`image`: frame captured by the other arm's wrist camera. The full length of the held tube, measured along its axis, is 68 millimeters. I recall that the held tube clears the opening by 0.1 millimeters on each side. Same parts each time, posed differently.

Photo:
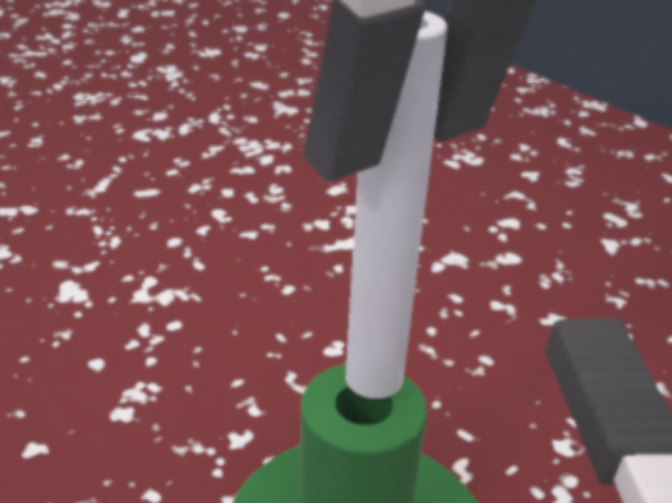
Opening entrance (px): (363, 404)
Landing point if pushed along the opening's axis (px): (373, 390)

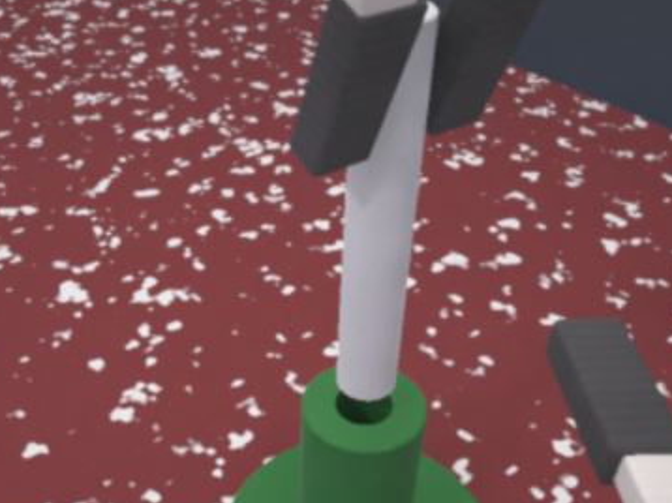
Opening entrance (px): (363, 404)
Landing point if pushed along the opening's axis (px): (363, 404)

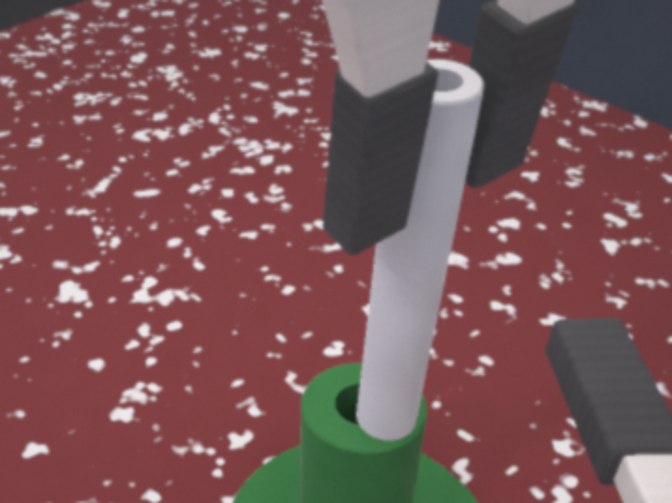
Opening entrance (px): (363, 404)
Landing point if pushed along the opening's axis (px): (385, 423)

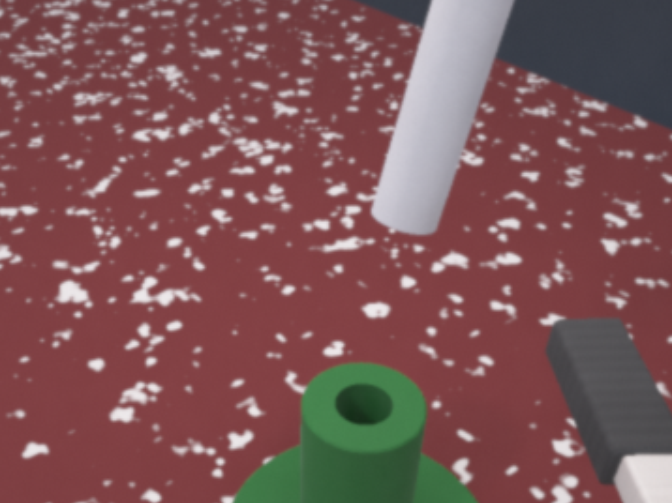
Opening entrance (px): (363, 404)
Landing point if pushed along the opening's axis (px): (385, 388)

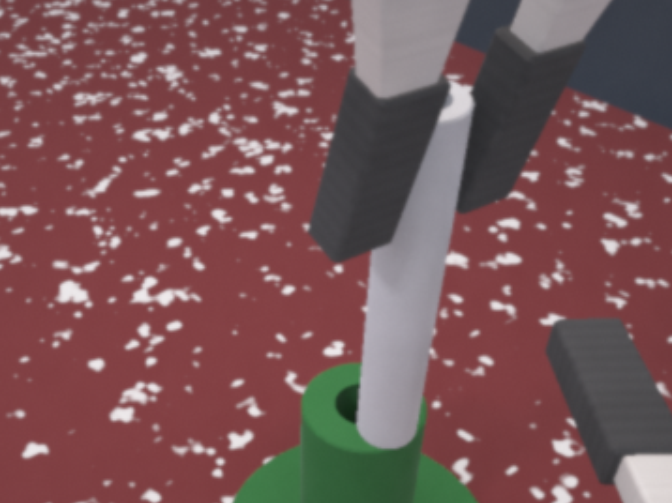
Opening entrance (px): (363, 404)
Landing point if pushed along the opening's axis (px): (386, 427)

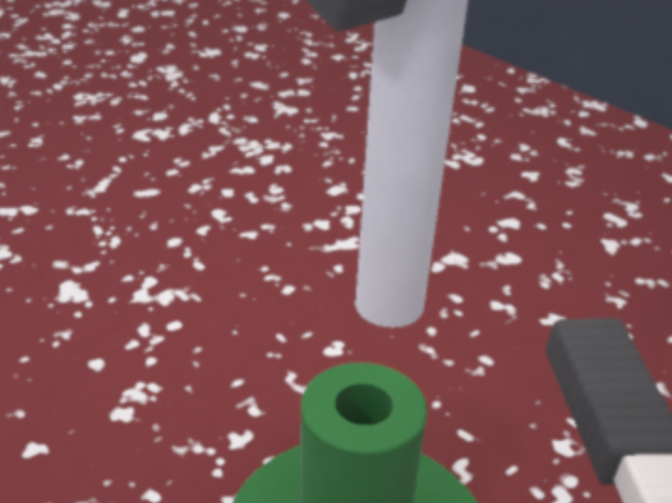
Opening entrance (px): (363, 404)
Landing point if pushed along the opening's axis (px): (377, 425)

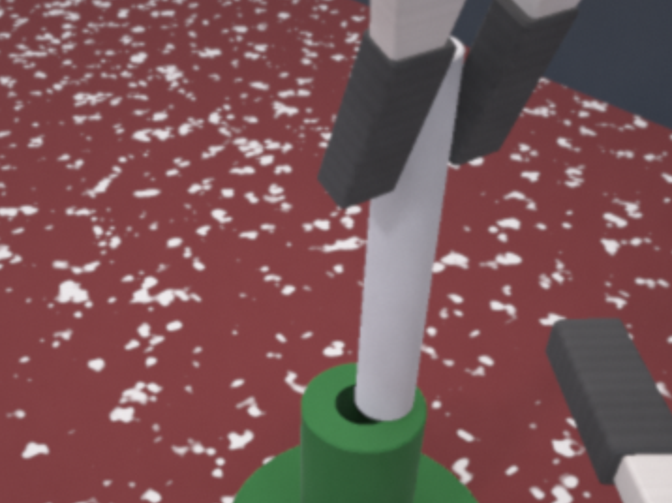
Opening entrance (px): (363, 404)
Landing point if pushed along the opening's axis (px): (383, 405)

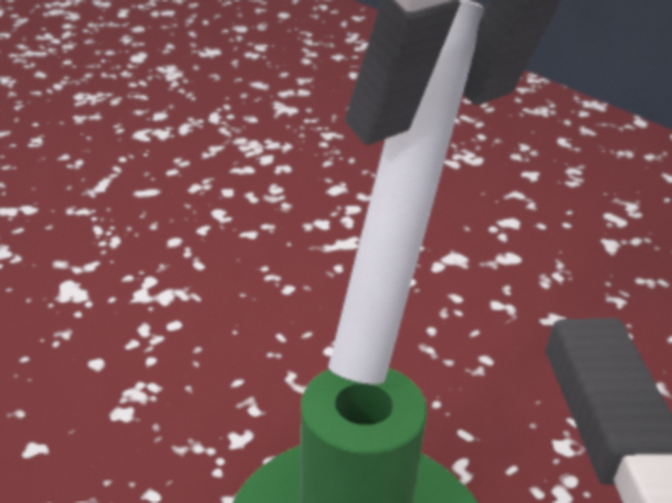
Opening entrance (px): (363, 404)
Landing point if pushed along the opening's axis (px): (355, 391)
